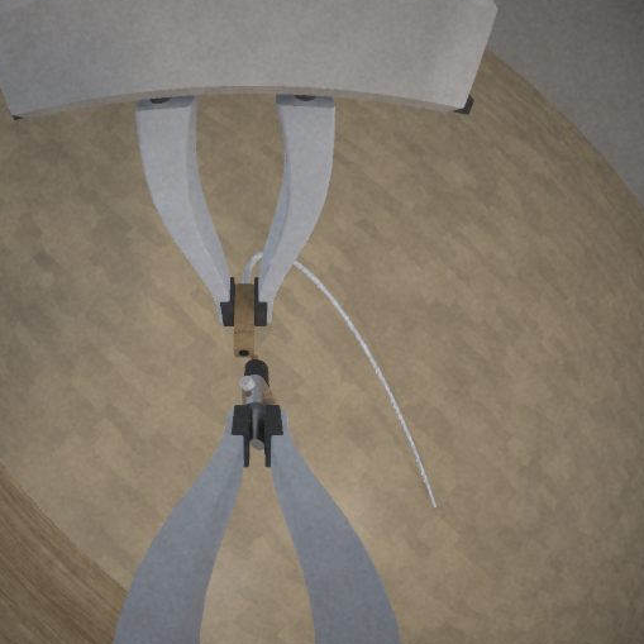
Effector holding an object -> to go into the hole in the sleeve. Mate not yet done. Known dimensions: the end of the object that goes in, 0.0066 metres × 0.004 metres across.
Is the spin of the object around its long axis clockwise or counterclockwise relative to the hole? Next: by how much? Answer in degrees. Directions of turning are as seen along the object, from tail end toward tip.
Hard to tell from this view: somewhere between 6° clockwise and 37° counterclockwise. I'd look again from closer, or from another side.
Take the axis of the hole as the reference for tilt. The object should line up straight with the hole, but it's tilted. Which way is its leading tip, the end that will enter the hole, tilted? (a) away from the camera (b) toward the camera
a
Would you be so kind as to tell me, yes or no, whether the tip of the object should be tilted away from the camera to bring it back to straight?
No
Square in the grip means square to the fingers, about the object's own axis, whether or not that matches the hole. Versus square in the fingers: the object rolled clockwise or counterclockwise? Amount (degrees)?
Hard to tell from this view: probably between 15° counterclockwise and 57° counterclockwise. A closer look or another angle would help.
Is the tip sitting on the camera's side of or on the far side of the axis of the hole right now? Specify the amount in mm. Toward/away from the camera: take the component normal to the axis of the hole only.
far side, 1.7 mm
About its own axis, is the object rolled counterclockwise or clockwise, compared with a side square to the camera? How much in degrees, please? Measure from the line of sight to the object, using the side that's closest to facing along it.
Hard to tell from this view: probably between 18° counterclockwise and 61° counterclockwise. A closer look or another angle would help.
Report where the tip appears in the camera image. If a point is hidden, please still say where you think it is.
(256, 359)
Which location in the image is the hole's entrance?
(243, 353)
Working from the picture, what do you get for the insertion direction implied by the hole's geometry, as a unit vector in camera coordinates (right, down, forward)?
[0.00, -0.91, 0.42]
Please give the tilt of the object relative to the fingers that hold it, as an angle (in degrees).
19°
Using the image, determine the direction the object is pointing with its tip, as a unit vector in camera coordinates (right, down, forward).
[-0.02, -0.59, 0.81]
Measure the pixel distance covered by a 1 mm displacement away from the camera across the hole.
0.8
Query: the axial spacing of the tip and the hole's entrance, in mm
2.7 mm
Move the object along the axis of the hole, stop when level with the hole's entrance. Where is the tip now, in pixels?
(256, 354)
